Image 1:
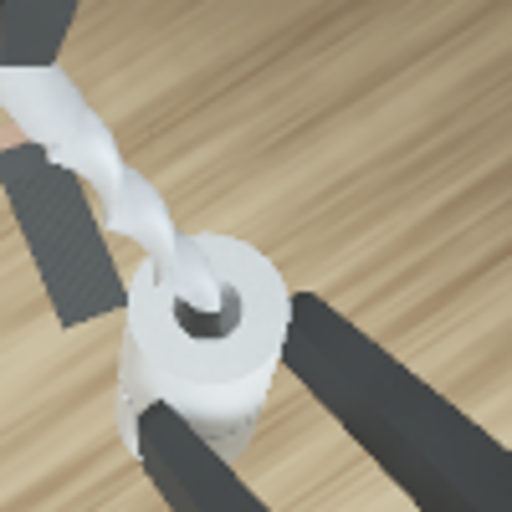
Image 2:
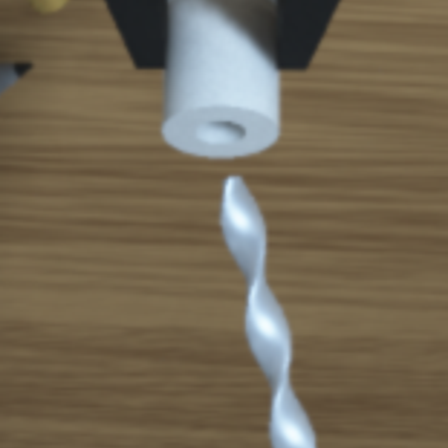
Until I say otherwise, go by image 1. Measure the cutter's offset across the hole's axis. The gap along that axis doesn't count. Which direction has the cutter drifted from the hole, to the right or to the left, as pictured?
It has drifted to the left.
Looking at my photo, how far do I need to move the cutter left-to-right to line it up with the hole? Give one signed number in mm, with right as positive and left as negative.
+1.2 mm
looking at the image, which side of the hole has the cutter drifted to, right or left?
left
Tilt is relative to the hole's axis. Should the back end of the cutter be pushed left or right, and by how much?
Right, 22°
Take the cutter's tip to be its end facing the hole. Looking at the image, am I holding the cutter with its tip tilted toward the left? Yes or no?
No
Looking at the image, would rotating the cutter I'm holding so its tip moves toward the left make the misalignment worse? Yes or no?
No
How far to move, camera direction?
1.3 mm away from the camera.
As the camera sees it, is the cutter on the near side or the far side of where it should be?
the near side
